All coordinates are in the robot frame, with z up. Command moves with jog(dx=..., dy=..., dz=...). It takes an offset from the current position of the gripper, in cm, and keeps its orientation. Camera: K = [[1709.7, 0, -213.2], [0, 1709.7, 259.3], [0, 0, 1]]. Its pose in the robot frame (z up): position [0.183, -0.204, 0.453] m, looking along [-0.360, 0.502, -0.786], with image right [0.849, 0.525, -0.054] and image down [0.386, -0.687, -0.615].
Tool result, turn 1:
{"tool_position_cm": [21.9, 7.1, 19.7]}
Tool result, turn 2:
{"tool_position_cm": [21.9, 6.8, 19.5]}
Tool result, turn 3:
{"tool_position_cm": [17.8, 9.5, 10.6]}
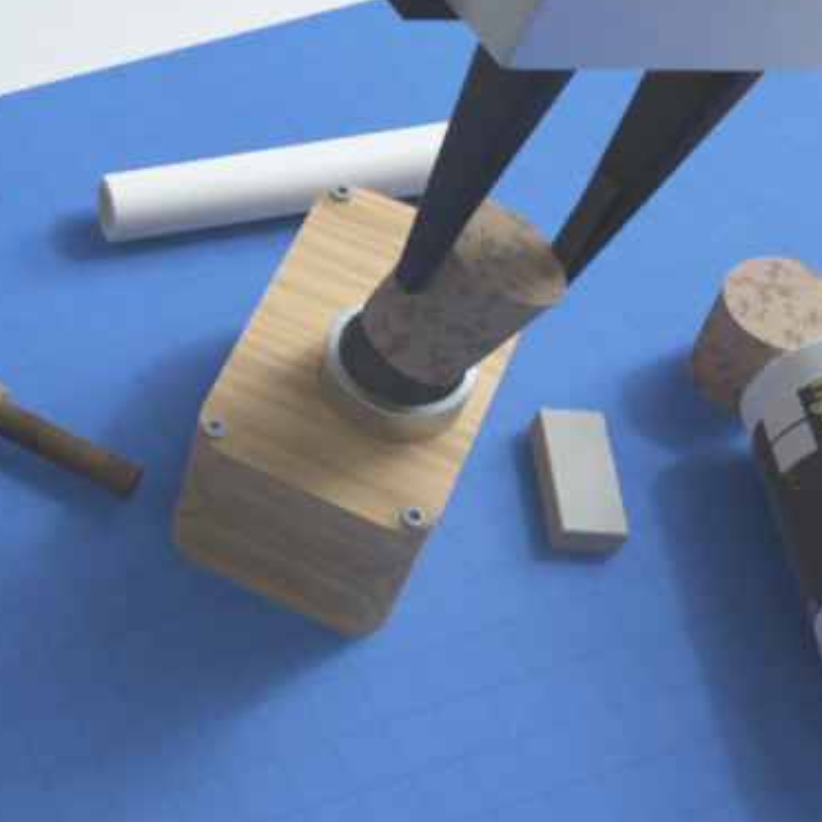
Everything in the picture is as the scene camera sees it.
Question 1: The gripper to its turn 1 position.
jog(dx=4.1, dy=-2.4, dz=9.1)
